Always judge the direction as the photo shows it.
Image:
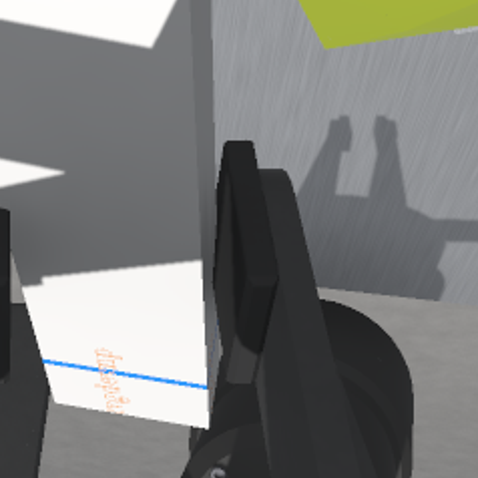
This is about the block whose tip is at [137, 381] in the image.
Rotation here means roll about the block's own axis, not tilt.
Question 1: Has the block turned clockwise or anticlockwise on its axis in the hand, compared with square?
Clockwise
